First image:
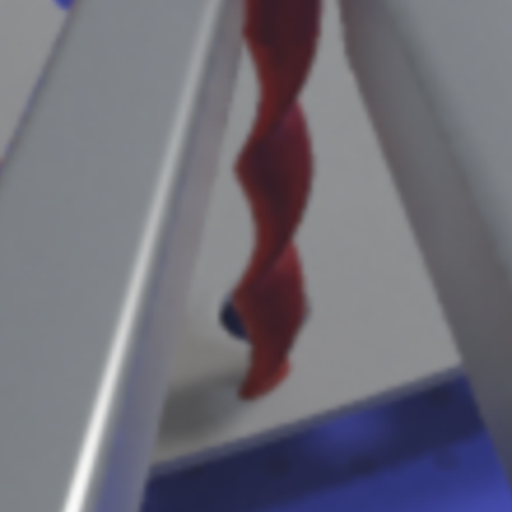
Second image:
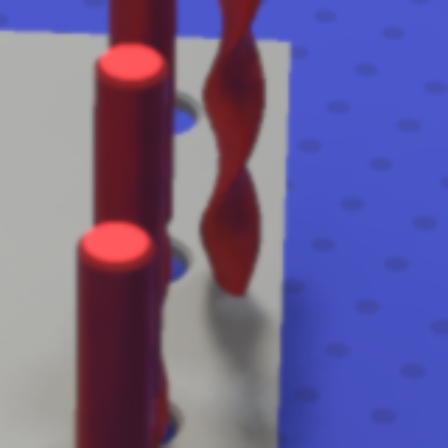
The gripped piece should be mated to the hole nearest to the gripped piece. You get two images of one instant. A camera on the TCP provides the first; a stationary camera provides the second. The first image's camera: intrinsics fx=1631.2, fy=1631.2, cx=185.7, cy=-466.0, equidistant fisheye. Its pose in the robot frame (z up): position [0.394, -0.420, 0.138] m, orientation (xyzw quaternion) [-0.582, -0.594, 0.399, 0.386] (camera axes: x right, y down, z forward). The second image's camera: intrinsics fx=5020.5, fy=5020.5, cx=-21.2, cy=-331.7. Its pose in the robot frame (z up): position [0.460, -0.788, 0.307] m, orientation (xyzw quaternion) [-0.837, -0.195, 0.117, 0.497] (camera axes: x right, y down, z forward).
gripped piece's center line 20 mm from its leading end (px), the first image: [270, 230]
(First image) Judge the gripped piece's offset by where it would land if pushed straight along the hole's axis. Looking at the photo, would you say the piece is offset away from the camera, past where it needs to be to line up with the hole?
No
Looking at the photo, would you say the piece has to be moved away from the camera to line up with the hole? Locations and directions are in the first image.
Yes
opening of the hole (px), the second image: [148, 259]
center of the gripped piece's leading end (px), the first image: [264, 379]
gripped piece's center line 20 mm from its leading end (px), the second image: [233, 108]
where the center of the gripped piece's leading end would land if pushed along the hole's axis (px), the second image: [228, 280]
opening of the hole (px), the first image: [261, 309]
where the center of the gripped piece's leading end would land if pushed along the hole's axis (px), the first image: [264, 380]
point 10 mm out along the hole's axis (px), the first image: [264, 237]
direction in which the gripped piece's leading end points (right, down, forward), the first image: [0.01, 0.92, 0.38]
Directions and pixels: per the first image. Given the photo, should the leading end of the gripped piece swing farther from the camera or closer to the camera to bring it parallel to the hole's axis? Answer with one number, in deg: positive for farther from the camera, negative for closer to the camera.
0
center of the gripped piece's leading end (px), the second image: [228, 279]
